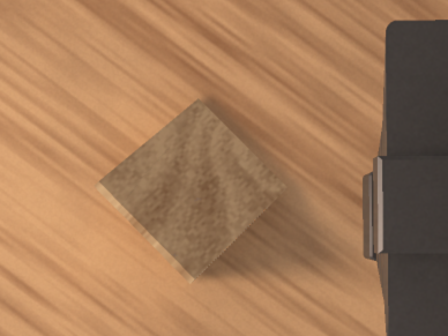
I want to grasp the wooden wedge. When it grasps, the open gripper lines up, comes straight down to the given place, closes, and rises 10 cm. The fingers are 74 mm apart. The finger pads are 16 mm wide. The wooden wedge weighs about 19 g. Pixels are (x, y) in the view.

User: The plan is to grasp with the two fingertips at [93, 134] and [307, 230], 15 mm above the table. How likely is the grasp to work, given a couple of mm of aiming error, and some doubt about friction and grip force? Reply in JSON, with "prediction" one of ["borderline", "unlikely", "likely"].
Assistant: {"prediction": "borderline"}
